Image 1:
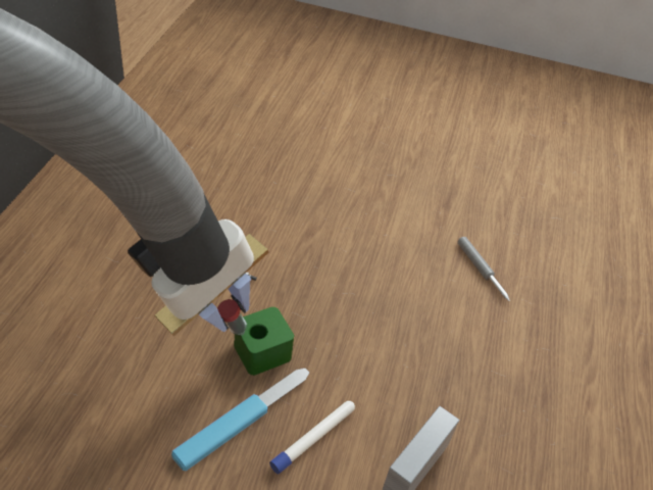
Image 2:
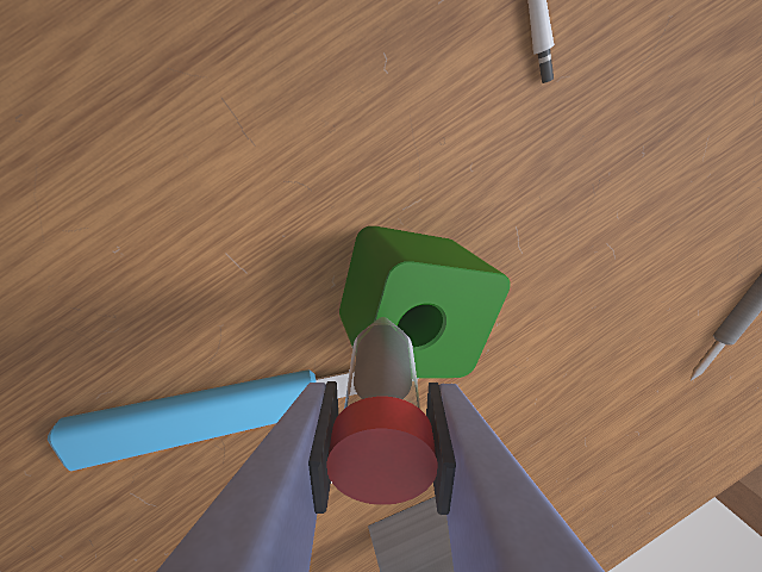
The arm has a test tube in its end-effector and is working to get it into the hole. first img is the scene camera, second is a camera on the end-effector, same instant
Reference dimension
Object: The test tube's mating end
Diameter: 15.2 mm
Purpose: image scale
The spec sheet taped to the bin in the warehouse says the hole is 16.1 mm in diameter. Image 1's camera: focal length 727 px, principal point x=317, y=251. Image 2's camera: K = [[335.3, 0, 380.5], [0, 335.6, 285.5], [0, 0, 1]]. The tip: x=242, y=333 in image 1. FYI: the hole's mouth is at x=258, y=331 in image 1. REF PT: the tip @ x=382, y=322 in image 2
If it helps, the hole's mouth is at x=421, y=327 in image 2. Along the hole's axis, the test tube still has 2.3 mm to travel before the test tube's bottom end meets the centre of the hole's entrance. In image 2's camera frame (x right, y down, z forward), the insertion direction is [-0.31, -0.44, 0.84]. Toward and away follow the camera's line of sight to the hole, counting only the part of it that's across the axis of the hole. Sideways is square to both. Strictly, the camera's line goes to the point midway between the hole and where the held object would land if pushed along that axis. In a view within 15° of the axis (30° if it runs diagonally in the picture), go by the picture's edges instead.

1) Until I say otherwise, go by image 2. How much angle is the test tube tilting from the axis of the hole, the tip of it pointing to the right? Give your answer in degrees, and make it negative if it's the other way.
+14

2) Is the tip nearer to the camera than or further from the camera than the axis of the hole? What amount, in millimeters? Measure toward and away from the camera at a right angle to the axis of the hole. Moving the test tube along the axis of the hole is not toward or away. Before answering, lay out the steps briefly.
Image 2: tip at x=382, y=322, hole at x=421, y=327
Image 1: tip at x=242, y=333, hole at x=258, y=331
Let g be the gap along the axis, d the offset away from image 2's camera, and s the offset to the right in image 2
s ≈ -8.7 mm
In image 2 it looks -7.8 mm out along the axis: 0.67 g + 0.74 d + 0.04 s = -7.8
In image 1 it looks -14.2 mm across the axis (right is positive): 0.95 d + 0.31 s = -14.2
Solving: g = 2.3 mm, d = -12.1 mm
Final answer: 12.1 mm nearer

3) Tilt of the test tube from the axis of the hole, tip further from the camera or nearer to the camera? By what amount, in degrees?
12° further

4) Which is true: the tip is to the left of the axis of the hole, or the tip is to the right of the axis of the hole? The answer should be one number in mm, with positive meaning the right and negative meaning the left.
-8.7
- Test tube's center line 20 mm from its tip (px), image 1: x=236, y=323
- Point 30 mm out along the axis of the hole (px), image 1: x=259, y=310
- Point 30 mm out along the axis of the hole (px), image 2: x=472, y=395
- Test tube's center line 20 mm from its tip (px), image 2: x=382, y=366
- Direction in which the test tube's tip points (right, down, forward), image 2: [0.01, -0.41, 0.91]
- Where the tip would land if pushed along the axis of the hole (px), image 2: x=380, y=318
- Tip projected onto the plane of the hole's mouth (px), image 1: x=242, y=334

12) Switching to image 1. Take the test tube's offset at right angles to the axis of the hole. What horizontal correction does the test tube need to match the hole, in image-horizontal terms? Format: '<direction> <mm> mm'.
right 14.3 mm

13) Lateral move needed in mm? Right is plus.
14.3 mm

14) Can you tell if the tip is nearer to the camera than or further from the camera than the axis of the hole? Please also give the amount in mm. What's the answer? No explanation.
4.3 mm nearer

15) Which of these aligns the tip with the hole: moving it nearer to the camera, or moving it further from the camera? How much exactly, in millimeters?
4.3 mm further
